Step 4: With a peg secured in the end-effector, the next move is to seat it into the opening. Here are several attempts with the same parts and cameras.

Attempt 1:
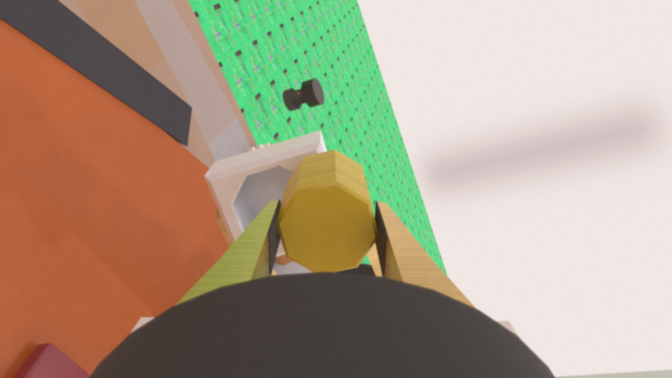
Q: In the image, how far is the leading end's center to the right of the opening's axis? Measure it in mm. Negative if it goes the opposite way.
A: +20.7
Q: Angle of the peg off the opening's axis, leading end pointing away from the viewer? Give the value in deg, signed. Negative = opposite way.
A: +1
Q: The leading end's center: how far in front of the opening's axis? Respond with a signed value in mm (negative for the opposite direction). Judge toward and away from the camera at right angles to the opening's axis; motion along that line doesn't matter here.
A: +11.8
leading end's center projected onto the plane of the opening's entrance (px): (328, 186)
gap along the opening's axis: 1.8 mm

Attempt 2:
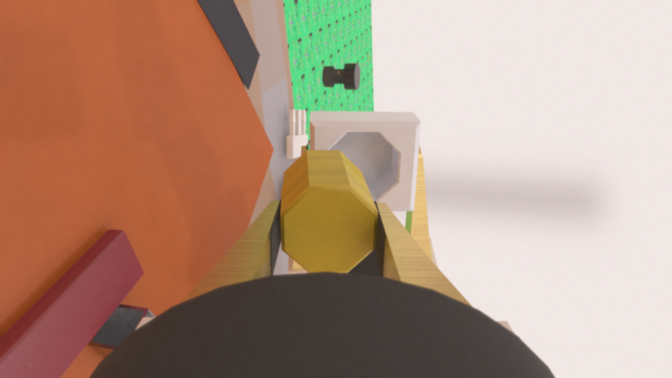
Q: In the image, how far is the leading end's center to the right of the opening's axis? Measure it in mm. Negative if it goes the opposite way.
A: -18.0
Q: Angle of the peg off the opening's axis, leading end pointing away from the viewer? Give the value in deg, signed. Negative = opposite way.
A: 0
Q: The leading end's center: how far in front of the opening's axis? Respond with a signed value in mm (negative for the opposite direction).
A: +2.8
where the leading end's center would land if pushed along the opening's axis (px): (322, 167)
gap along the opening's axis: 24.5 mm

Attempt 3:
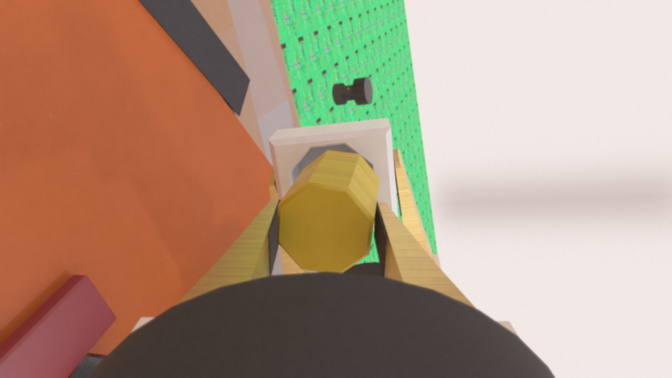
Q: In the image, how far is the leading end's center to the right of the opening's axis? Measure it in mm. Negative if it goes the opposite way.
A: +3.3
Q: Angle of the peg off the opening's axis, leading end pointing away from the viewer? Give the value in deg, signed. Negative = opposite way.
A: -1
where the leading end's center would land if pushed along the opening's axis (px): (340, 185)
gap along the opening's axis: 2.7 mm

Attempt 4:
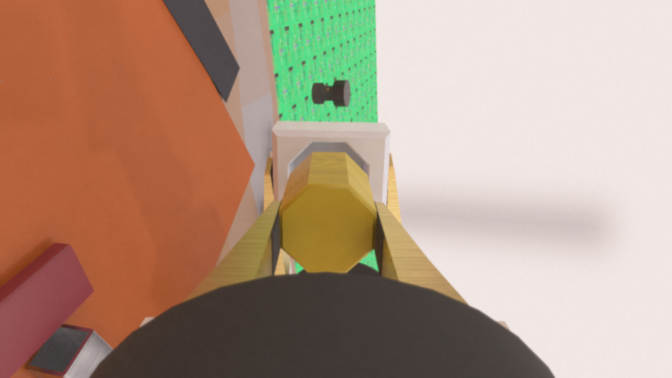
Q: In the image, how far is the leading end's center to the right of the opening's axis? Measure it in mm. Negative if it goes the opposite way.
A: 0.0
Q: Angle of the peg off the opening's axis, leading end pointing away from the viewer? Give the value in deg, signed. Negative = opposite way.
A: 0
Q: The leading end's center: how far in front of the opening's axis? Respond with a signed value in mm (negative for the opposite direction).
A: 0.0
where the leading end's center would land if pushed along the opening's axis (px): (328, 180)
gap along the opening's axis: 10.3 mm

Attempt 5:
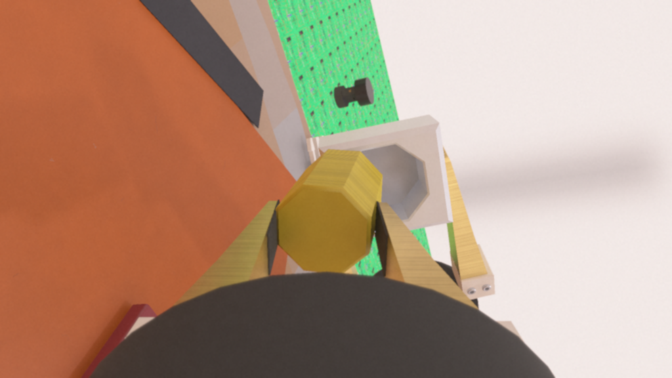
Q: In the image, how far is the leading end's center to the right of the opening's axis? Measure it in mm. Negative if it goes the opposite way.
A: -16.8
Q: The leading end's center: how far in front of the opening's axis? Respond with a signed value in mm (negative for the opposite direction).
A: +5.3
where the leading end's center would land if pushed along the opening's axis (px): (343, 183)
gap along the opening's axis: 3.2 mm

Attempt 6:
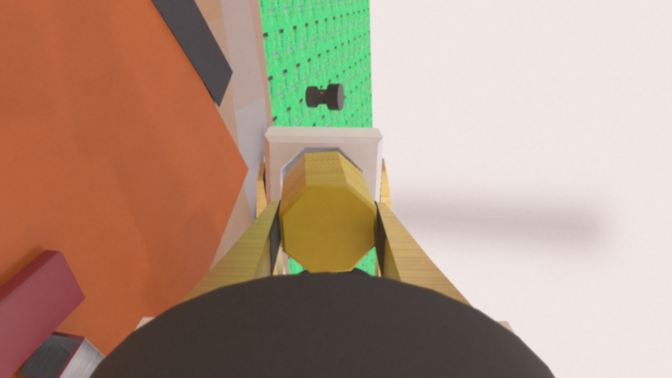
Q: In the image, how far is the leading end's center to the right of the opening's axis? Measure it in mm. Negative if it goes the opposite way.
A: +0.9
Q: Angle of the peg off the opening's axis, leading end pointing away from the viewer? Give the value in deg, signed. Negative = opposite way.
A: 0
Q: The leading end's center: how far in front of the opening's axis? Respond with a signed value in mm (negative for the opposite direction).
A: +2.1
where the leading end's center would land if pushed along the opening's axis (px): (323, 181)
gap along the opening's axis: 9.6 mm

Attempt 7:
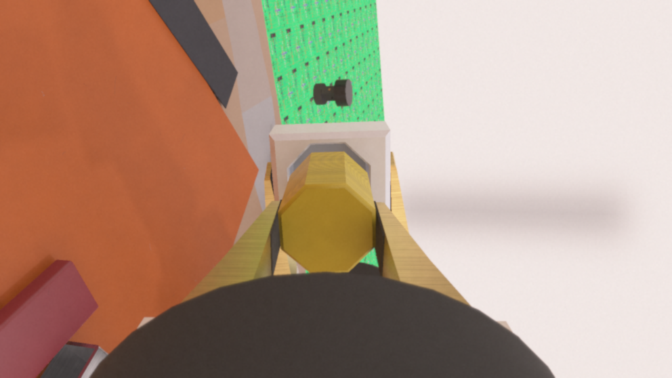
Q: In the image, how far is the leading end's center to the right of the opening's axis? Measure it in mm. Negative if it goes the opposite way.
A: 0.0
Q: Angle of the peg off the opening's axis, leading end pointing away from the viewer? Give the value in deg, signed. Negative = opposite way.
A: 0
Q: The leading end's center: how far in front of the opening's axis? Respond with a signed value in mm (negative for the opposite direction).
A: -0.2
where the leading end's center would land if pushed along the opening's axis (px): (329, 183)
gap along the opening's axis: 5.8 mm

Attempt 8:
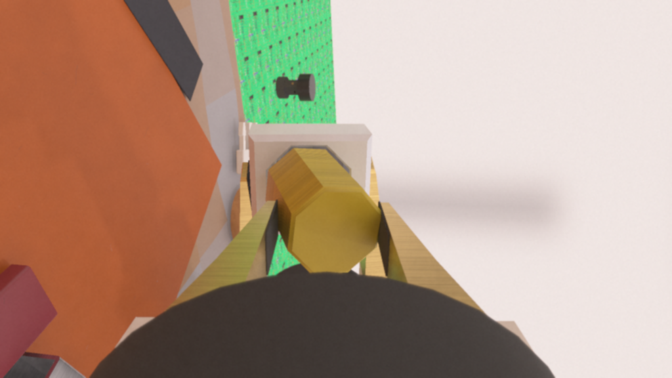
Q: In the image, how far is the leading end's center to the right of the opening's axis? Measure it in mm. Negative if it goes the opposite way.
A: -1.8
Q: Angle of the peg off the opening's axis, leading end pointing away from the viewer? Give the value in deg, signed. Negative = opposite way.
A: -4
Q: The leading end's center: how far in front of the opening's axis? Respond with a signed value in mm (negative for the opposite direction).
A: +2.2
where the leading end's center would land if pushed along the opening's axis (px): (304, 182)
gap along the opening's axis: 3.3 mm
